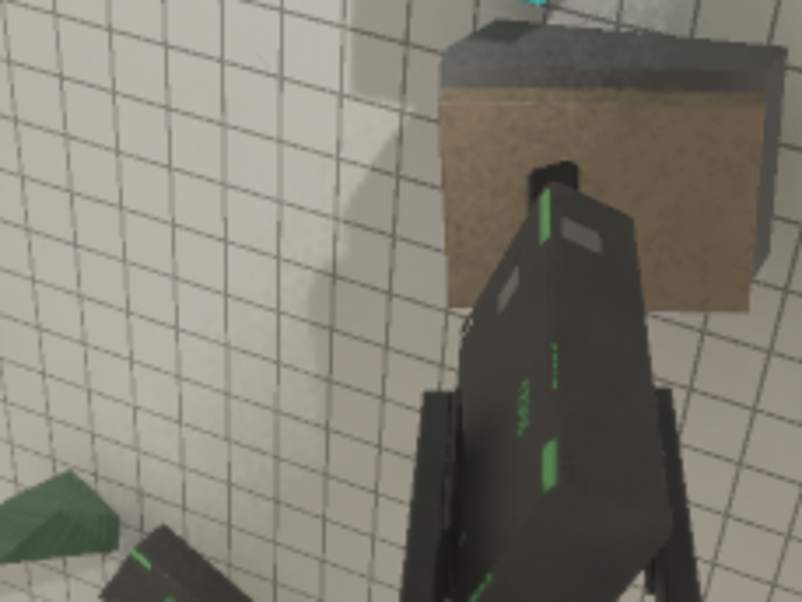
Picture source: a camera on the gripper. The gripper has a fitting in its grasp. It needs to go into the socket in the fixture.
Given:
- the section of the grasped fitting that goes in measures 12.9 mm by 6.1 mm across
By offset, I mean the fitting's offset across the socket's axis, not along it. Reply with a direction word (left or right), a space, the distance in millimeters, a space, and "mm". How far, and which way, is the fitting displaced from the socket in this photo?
left 1 mm
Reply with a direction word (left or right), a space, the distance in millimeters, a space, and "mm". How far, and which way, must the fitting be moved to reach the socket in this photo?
right 1 mm
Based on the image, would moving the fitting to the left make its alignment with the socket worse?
Yes
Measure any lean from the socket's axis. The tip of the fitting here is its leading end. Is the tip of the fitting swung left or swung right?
It's swung left.
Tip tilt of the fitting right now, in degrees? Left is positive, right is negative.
+5°
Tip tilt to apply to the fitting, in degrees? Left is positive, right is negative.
-5°
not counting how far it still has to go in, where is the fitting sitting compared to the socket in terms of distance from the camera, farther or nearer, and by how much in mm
nearer, 6 mm
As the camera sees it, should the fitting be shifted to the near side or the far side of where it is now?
the far side
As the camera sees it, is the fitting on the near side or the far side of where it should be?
the near side
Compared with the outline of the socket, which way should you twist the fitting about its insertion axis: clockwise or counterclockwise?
Twist it counterclockwise.
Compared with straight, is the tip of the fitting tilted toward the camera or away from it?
The tip is tilted 7° toward the camera.
